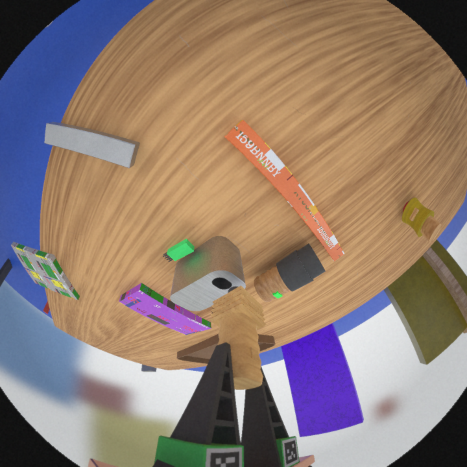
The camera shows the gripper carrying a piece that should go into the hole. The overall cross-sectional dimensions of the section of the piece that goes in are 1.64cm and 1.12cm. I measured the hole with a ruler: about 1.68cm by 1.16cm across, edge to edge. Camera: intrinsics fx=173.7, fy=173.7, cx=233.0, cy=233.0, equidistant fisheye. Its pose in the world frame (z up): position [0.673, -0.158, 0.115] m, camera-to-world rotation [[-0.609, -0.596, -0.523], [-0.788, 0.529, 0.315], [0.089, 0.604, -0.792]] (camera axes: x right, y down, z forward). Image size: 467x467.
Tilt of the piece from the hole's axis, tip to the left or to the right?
right
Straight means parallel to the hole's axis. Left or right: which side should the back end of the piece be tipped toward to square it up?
Right
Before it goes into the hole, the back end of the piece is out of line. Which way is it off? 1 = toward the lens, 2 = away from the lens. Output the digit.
1
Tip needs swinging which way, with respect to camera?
Toward the camera.
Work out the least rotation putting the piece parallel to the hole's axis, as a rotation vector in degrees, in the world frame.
[-5, -15, 0]
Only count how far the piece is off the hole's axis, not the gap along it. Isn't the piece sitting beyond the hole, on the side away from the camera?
Yes
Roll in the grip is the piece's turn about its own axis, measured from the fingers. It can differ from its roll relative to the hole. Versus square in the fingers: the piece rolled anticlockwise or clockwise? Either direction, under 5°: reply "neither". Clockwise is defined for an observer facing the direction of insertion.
neither
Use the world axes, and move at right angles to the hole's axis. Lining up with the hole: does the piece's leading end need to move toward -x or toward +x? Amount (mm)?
+x, 9.1 mm
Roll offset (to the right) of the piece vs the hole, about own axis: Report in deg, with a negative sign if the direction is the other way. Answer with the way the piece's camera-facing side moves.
0
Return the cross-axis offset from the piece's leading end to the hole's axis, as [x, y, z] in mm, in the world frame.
[9.1, 6.8, 0.0]
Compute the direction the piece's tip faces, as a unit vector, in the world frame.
[-0.25, 0.08, -0.96]
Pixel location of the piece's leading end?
(237, 293)
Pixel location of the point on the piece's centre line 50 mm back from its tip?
(239, 355)
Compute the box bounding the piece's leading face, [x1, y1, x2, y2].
[228, 286, 247, 300]
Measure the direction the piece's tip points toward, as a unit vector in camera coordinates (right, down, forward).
[0.00, -0.39, 0.92]
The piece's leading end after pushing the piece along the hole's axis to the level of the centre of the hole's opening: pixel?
(236, 285)
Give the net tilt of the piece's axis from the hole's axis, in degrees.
15°
